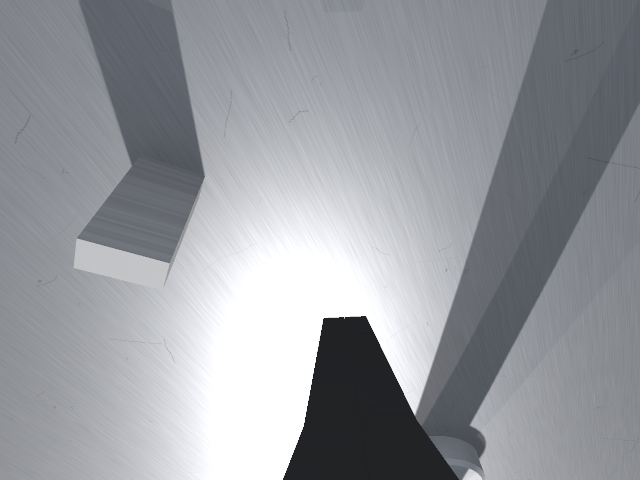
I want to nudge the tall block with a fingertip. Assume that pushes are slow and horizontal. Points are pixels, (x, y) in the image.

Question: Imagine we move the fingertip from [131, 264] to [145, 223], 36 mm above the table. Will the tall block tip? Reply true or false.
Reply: true
